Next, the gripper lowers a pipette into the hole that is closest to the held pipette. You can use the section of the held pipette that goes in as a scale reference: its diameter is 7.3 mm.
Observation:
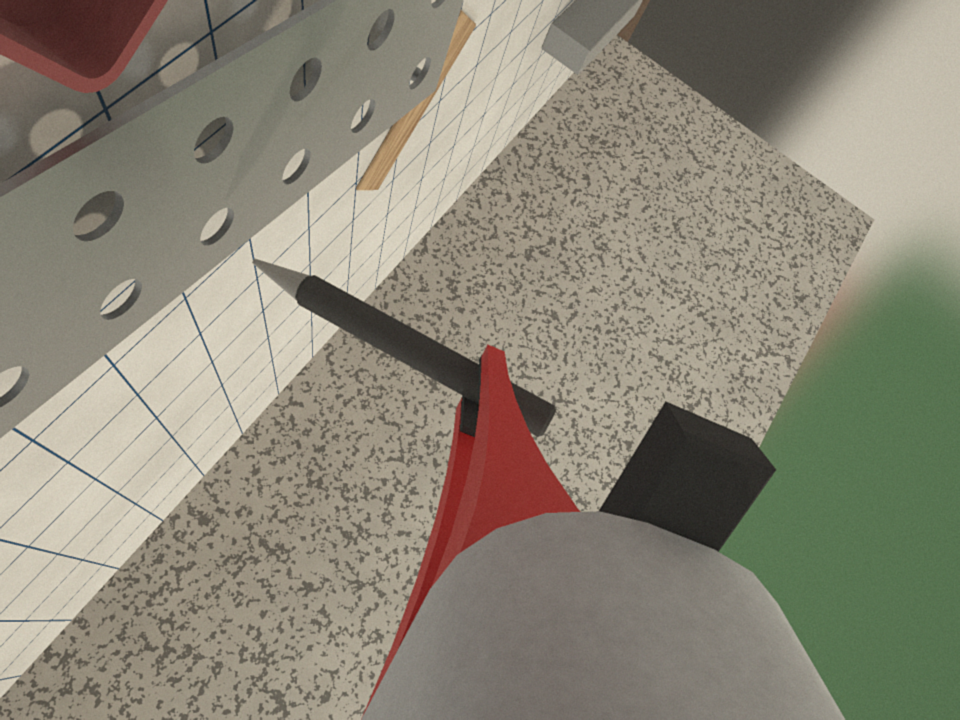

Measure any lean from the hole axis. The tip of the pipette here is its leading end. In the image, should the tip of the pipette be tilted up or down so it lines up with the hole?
up

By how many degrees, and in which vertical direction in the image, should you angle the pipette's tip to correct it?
7.8° up

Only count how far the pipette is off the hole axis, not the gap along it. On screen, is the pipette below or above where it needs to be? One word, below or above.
below

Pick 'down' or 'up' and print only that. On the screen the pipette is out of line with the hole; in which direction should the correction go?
up

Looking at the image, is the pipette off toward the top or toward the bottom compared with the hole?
It's off toward the bottom of the image.

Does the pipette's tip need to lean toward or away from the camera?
It needs to lean toward the camera.

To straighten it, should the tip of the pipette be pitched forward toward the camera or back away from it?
The tip should be pitched forward toward the camera.

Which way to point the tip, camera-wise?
Toward the camera.

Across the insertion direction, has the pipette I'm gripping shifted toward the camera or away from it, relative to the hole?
It has shifted toward the camera.
